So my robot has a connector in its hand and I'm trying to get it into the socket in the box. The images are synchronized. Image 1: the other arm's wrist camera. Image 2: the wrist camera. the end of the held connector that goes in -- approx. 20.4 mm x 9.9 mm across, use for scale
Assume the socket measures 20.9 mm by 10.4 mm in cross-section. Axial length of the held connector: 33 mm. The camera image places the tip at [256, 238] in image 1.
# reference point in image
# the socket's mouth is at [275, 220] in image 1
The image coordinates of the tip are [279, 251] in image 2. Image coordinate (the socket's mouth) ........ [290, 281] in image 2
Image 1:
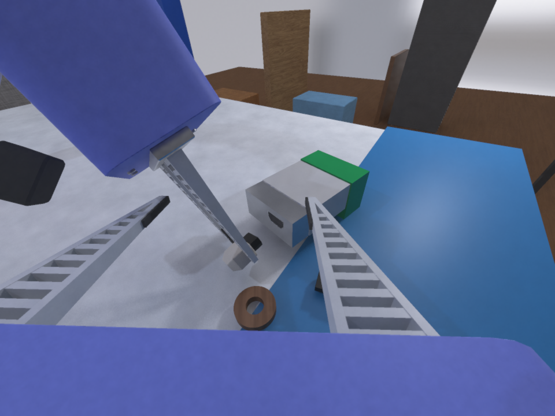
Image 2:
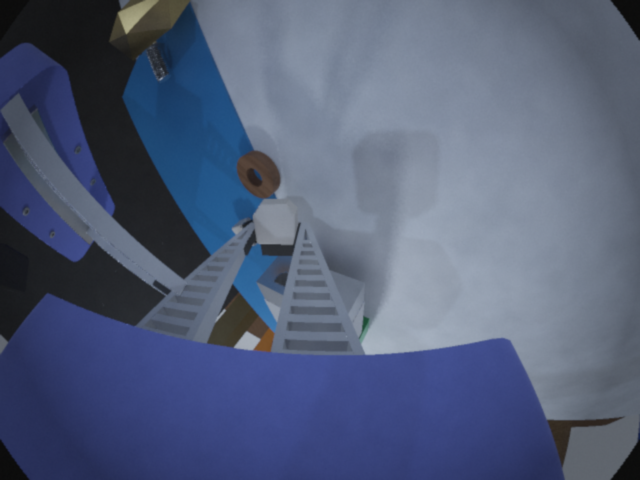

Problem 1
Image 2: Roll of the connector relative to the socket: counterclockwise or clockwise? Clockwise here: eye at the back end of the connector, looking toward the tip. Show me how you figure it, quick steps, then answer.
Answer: Across its tip, its midline runs from [264, 251] to [296, 251]
Matched to the socket, that would run from [267, 247] to [293, 256]
So it's rolled about 29° counterclockwise
Final answer: counterclockwise
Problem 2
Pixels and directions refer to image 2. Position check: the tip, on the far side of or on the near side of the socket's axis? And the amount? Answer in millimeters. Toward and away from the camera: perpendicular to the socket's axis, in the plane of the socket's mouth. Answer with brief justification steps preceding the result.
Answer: Image 2: tip at [279, 251], socket at [290, 281]
Image 1: tip at [256, 238], socket at [275, 220]
Let g be the gap along the axis, d the offset away from image 2's camera, and s the offset to the right in image 2
s ≈ -0.1 mm
In image 2 it looks 19.3 mm out along the axis: 0.63 g + 0.78 d = 19.3
In image 1 it looks 23.2 mm out along the axis: 0.89 g + 0.01 d + 0.45 s = 23.2
Solving: g = 26.1 mm, d = 3.7 mm
Final answer: far side, 3.7 mm
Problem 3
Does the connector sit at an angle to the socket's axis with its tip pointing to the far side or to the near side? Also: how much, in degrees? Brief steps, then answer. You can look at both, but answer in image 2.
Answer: Tip at [279, 251]
30 mm back along its center line: [275, 206]
If it were straight, that would be at [267, 213]
The difference has a component of 5.3 px to the far side
At about 1.0 px/mm, that's 5.3 / 1.0 = 5.3 mm
Its back end leans asin(5.3 / 30) = 10° that way, so its tip points to the near side
Final answer: near side, 10°
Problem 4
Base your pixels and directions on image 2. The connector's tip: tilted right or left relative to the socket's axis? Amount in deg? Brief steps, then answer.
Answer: Tip at [279, 251]
30 mm back along its center line: [275, 206]
If it were straight, that would be at [267, 213]
The difference has a component of 9.0 px right
At about 1.82 px/mm, that's 9.0 / 1.82 = 4.9 mm
Its back end leans asin(4.9 / 30) = 9° that way, so its tip points left
Final answer: left, 9°
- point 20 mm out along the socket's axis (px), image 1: [258, 231]
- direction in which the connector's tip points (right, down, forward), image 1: [0.70, -0.65, 0.31]
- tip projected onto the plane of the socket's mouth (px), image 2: [288, 277]
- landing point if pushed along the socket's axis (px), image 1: [277, 224]
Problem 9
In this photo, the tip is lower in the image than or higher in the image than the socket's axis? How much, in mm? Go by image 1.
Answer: lower, 3.9 mm
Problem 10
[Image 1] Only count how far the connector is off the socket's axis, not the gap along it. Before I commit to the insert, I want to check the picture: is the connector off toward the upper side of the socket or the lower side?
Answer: It's off toward the lower side in the picture.
